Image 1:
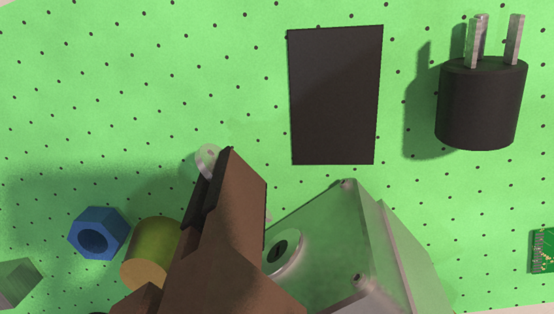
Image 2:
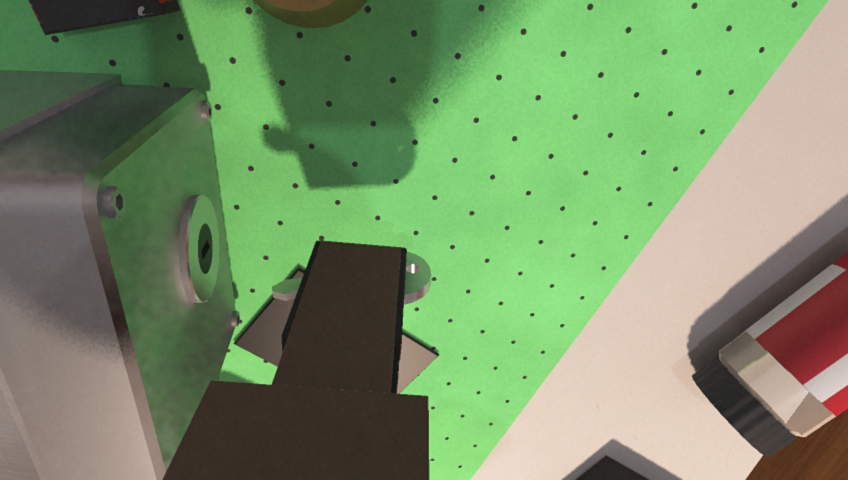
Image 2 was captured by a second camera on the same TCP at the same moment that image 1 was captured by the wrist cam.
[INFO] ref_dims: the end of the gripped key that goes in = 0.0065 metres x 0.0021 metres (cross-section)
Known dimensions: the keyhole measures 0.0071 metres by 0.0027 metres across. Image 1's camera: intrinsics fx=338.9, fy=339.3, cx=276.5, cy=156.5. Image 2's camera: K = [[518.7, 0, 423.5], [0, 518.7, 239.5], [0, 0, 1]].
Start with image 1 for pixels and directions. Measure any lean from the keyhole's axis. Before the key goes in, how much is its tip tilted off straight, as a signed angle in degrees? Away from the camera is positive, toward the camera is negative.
-8°
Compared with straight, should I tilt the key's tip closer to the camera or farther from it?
Farther from the camera.
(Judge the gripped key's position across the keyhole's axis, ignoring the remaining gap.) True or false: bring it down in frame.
True
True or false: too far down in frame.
False
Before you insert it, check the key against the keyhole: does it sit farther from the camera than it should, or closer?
Closer
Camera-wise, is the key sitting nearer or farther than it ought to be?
nearer
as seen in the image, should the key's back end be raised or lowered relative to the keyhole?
it should be lowered.
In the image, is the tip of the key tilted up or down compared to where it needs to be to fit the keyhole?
down
